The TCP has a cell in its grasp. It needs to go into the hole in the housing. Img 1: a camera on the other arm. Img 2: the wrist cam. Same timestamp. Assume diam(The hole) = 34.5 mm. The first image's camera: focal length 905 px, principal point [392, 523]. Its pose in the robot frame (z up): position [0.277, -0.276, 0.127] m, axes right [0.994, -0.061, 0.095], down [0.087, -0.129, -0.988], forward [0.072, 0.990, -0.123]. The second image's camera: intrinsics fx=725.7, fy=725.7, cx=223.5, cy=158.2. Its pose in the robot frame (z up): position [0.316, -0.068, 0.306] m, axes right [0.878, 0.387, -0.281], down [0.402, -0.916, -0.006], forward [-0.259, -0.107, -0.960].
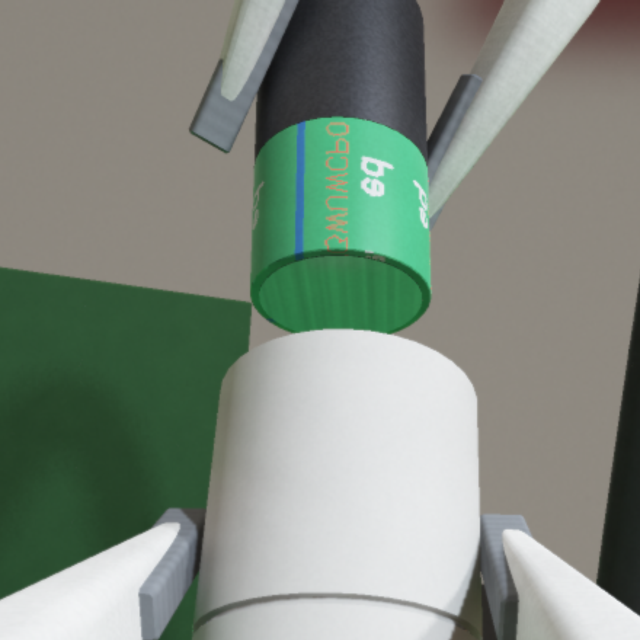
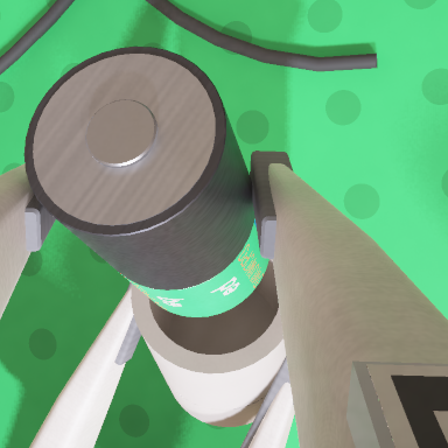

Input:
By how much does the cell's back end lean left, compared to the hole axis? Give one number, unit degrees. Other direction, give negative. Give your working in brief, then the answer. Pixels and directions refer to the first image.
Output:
Leading end at [341, 300]
50 mm back along its center line: [341, 74]
If it were straight, that would be at [351, 106]
The difference has a component of 10.7 px left
At about 4.97 px/mm, that's 10.7 / 4.97 = 2.2 mm
Its back end leans asin(2.2 / 50) = 3° that way, so its leading end points right
Final answer: 3

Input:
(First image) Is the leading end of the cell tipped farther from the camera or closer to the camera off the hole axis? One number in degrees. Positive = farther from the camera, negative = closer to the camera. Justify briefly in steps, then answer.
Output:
Leading end at [341, 300]
50 mm back along its center line: [341, 74]
If it were straight, that would be at [351, 106]
The difference has a component of 32.9 px closer to the camera
At about 4.22 px/mm, that's 32.9 / 4.22 = 7.8 mm
Its back end leans asin(7.8 / 50) = 9° that way, so its leading end points farther from the camera
Final answer: 9

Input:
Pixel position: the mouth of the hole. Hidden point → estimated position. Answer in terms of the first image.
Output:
[349, 407]

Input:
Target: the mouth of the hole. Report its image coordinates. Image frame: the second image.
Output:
[214, 288]

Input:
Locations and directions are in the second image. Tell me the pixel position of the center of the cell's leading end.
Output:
[200, 246]

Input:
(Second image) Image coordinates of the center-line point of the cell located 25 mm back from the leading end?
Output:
[175, 211]

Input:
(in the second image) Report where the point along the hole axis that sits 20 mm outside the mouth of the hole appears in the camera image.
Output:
[208, 258]

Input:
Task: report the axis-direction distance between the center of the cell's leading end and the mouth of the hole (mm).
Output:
23.1

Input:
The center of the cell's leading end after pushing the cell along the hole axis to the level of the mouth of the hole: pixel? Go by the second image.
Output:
[208, 282]

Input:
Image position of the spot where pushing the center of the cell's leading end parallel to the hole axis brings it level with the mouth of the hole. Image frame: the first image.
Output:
[335, 408]

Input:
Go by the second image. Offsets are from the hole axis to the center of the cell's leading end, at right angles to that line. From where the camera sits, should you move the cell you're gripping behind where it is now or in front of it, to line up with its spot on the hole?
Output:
In front

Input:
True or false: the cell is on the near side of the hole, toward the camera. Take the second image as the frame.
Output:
False
